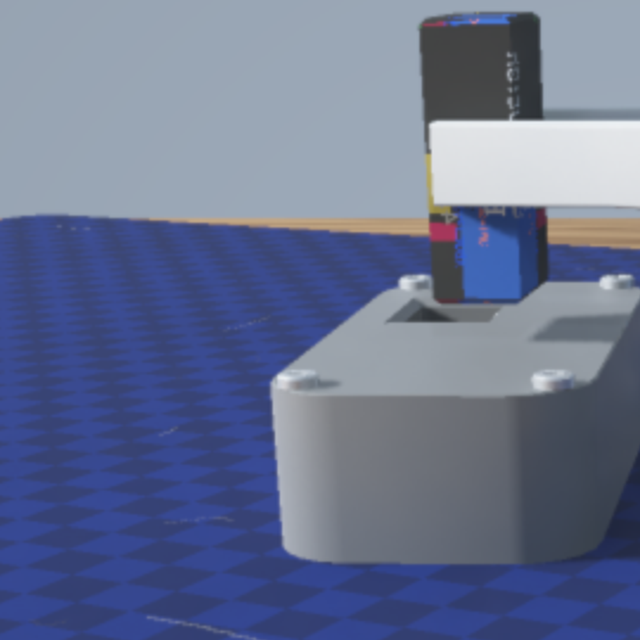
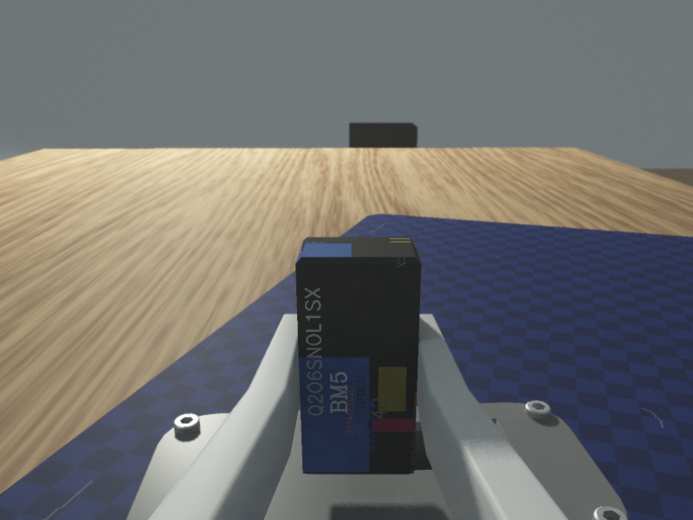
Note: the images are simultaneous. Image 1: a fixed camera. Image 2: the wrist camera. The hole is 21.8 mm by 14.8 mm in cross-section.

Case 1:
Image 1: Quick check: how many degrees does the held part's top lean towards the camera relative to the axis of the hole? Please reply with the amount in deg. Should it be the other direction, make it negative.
0.0
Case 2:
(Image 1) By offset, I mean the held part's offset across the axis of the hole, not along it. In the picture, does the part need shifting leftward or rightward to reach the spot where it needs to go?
It needs shifting leftward.
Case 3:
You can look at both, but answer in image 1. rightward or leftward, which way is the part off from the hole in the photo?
rightward
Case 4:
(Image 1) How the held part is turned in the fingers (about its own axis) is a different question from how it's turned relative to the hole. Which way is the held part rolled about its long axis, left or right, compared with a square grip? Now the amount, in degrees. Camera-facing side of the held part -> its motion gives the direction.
0.0°
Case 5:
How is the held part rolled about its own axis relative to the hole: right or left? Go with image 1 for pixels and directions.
left
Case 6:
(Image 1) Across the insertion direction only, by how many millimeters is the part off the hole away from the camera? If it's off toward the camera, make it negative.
-24.4 mm
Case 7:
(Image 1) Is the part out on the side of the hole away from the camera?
No
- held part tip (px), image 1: (493, 294)
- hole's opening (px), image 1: (450, 309)
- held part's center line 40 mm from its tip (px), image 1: (481, 38)
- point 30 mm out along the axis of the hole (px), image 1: (441, 133)
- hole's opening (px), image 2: (454, 442)
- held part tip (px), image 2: (358, 454)
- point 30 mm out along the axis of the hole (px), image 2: (462, 320)
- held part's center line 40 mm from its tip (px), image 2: (358, 265)
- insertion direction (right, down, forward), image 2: [0.00, 0.95, 0.31]
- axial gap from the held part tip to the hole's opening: 6.6 mm
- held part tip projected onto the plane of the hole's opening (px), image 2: (358, 481)
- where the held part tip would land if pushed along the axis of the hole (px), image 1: (494, 334)
